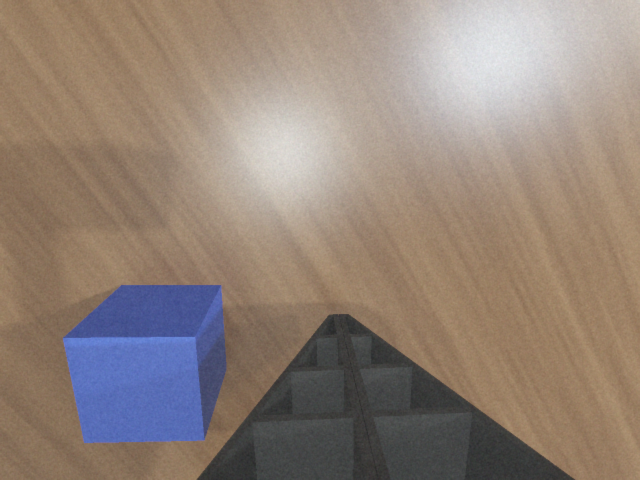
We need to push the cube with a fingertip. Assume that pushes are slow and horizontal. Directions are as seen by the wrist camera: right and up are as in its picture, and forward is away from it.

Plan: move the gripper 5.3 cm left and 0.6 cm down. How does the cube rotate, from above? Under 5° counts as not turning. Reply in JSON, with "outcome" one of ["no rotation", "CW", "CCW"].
{"outcome": "no rotation"}

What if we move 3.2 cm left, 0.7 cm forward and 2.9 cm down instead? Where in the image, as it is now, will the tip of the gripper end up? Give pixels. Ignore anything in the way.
[251, 403]

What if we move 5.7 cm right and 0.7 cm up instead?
[501, 309]

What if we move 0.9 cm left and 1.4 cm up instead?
[314, 290]
